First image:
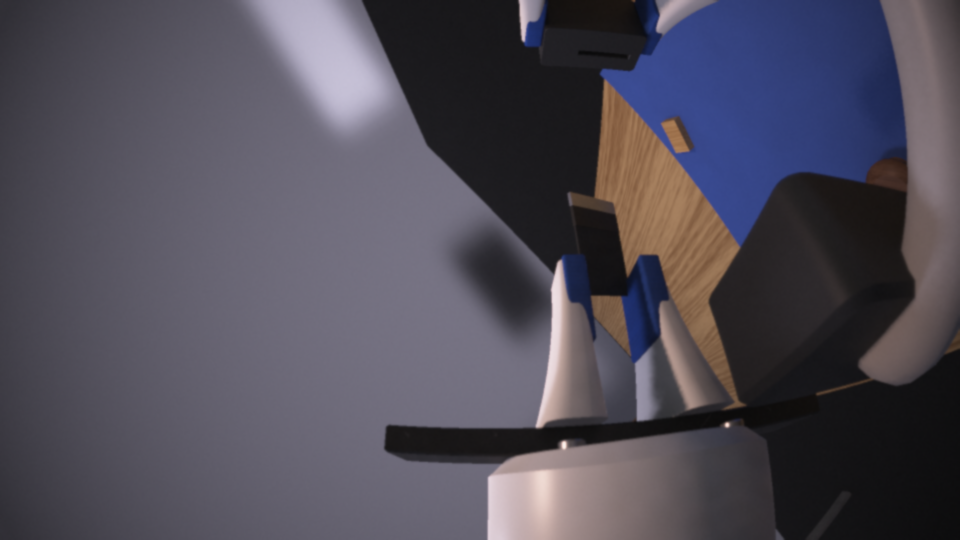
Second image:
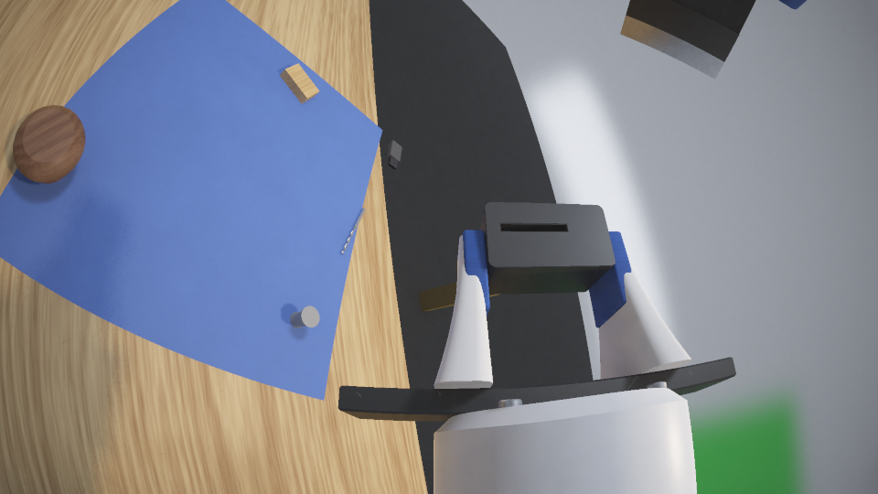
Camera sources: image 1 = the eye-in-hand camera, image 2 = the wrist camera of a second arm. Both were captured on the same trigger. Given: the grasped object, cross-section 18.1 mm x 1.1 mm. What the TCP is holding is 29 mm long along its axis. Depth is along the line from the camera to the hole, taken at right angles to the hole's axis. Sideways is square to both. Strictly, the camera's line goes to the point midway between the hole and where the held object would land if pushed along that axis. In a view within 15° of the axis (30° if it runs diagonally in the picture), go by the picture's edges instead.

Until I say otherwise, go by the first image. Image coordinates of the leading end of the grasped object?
[591, 198]

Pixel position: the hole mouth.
[604, 54]

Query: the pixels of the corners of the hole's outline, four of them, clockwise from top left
[579, 50], [629, 55], [628, 59], [578, 54]

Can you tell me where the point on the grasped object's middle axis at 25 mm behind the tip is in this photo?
[606, 280]

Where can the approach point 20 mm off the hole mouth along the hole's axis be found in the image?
[613, 96]

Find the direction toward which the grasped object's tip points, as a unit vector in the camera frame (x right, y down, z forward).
[-0.08, -0.96, 0.27]

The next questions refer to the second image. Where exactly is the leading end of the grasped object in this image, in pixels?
[669, 53]

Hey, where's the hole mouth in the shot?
[534, 227]

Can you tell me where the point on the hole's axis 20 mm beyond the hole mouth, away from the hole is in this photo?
[553, 183]

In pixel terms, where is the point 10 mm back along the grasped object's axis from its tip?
[688, 6]

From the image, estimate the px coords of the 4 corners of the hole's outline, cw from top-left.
[500, 223], [566, 224], [567, 231], [501, 230]

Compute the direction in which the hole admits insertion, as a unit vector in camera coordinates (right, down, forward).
[0.00, 0.45, 0.89]

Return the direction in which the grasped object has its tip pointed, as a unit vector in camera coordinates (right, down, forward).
[0.08, 0.40, 0.91]

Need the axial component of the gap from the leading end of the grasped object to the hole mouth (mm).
57.8 mm

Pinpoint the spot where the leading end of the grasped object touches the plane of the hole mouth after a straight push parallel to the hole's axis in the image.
[574, 225]

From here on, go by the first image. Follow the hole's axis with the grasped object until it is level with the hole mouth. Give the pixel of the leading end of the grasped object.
[571, 53]

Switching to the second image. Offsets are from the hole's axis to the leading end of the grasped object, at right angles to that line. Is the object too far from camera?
Yes

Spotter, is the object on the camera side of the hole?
No

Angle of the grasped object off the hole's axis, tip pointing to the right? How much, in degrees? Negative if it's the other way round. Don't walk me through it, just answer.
2

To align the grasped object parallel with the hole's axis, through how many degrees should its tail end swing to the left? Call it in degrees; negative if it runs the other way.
-2

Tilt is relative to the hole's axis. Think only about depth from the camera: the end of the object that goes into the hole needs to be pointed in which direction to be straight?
Toward the camera

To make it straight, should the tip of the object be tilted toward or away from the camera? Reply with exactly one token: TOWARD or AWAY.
TOWARD

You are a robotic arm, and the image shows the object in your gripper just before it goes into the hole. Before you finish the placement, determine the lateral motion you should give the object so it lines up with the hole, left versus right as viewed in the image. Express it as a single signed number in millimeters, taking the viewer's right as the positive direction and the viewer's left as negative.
-9.7 mm

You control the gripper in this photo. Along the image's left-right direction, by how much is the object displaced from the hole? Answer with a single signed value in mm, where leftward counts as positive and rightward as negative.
-9.7 mm

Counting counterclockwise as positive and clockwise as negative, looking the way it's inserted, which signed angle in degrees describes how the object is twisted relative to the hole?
-30°

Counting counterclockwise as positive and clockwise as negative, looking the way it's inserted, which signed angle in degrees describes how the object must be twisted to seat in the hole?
30°

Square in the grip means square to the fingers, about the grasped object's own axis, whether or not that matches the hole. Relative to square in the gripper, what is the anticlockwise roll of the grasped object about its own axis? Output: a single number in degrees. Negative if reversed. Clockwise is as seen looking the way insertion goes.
-30
